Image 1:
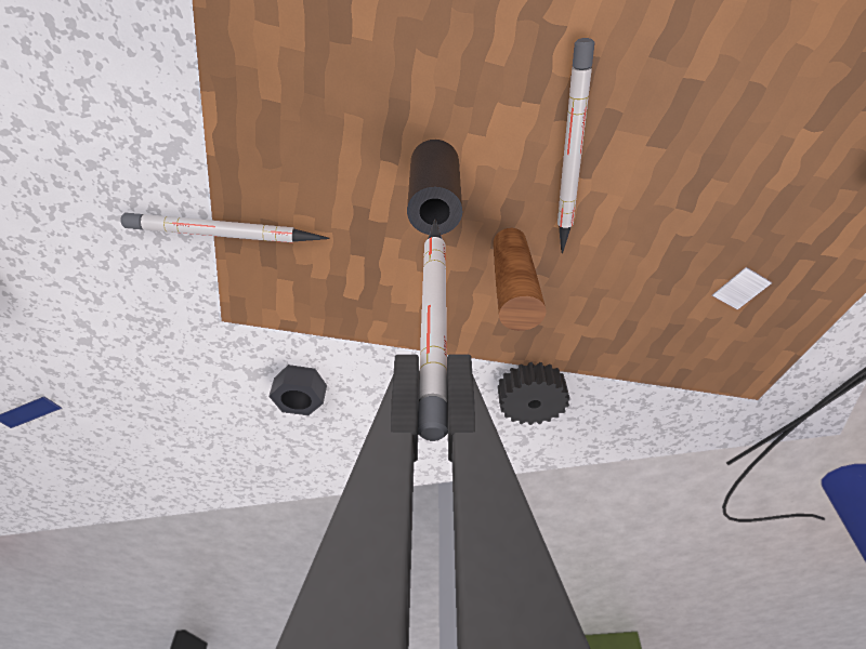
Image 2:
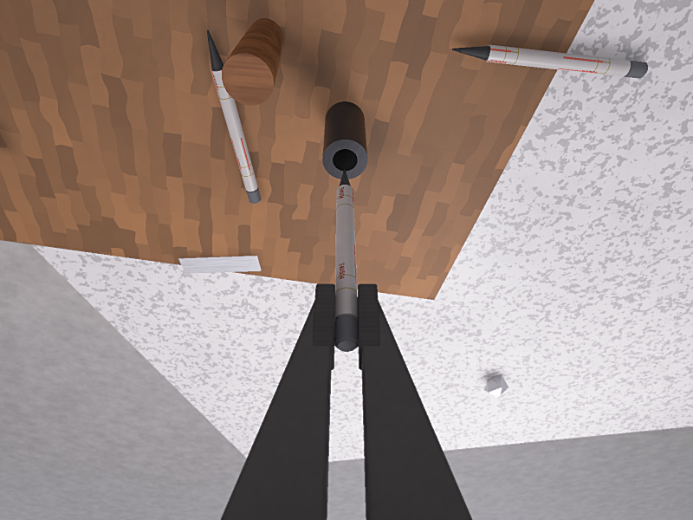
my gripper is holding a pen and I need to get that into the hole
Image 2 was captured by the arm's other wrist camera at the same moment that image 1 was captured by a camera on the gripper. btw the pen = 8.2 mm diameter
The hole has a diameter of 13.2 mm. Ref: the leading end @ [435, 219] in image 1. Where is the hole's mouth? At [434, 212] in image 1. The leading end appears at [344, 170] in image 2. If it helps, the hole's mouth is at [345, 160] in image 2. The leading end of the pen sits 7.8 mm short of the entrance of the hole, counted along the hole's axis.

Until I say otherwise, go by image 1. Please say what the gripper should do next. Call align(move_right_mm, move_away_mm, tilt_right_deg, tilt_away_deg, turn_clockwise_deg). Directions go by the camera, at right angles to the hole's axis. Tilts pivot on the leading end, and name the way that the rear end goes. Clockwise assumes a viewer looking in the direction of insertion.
align(-0.2, 1.1, 0, 0, 0)
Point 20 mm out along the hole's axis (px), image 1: [434, 238]
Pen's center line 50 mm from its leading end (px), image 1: [434, 296]
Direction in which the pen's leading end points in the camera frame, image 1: [0.01, -0.68, 0.73]
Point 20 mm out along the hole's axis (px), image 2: [345, 181]
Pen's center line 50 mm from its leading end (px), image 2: [345, 233]
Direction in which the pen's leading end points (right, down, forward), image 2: [-0.01, -0.70, 0.72]
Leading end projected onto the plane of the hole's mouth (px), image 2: [344, 162]
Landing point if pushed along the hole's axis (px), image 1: [435, 209]
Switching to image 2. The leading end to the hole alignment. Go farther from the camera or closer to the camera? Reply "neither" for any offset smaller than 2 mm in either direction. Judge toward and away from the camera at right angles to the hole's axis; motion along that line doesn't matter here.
neither
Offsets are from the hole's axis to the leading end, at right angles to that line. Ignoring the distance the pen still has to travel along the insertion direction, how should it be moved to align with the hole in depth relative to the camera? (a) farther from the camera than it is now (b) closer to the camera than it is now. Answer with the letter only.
b
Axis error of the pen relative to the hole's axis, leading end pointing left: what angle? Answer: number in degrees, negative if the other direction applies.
0.4
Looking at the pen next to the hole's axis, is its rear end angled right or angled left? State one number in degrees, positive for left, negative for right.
-0.4
